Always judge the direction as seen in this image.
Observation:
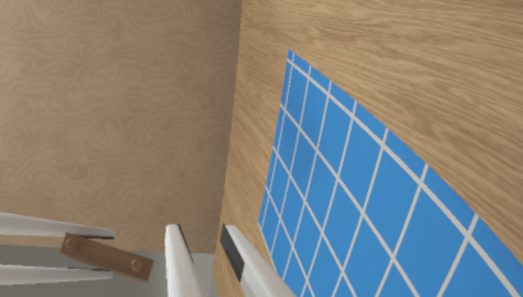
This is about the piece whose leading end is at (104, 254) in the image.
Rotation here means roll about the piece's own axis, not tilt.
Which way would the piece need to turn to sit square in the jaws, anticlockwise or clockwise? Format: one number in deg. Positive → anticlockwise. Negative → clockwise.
15
